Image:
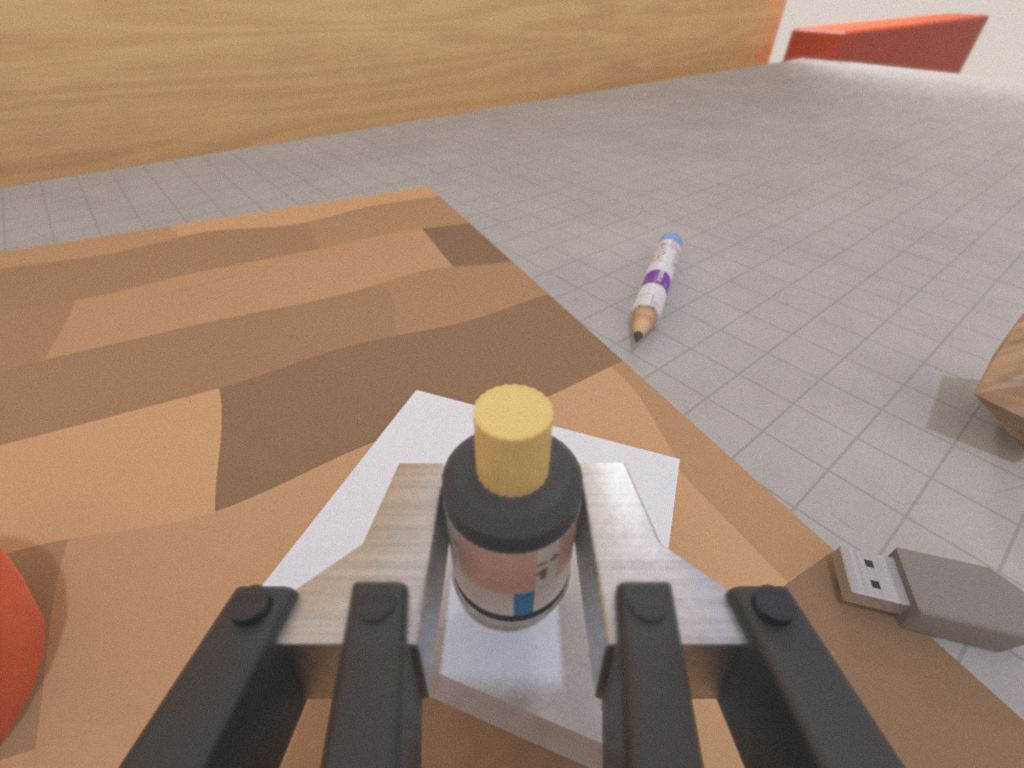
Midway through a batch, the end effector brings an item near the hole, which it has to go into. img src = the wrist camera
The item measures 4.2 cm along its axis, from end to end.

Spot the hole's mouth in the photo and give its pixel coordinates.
(510, 564)
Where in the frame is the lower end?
(511, 568)
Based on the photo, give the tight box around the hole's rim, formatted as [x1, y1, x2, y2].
[451, 513, 570, 626]
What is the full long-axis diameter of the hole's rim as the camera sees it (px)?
119
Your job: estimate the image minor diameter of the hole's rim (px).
112
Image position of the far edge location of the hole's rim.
(511, 513)
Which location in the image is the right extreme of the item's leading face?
(557, 568)
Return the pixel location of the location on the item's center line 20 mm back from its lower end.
(512, 507)
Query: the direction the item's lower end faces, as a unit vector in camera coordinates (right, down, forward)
[-0.01, 0.76, 0.65]
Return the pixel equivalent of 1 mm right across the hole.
4.8
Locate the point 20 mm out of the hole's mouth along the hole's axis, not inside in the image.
(511, 508)
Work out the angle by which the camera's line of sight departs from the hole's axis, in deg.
29
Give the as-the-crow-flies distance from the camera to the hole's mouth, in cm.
10.7 cm
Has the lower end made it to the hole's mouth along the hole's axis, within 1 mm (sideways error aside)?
no
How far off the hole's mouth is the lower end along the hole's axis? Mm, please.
7 mm
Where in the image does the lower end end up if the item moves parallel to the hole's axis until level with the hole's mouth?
(511, 585)
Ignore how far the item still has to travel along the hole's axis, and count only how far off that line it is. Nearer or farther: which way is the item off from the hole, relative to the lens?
Nearer
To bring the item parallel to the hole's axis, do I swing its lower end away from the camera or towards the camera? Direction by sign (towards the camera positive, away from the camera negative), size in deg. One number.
0
